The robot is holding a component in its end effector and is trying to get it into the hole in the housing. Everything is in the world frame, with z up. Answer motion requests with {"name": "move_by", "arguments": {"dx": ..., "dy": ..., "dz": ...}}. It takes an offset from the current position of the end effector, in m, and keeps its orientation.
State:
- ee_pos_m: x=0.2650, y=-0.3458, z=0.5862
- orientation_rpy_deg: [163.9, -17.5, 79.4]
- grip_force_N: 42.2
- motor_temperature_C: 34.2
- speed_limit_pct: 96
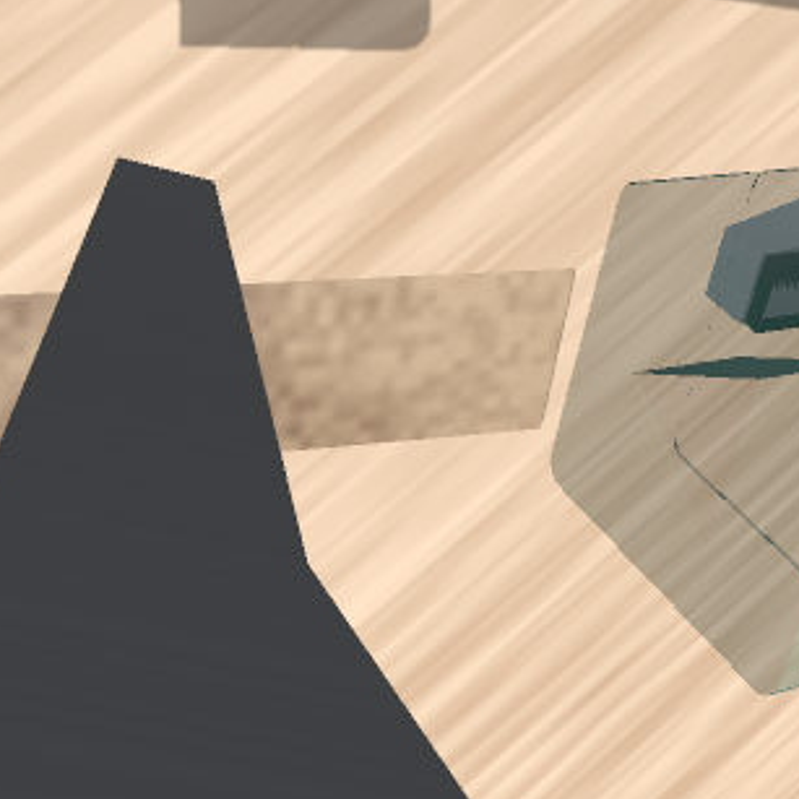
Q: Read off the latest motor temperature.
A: 34.2 C
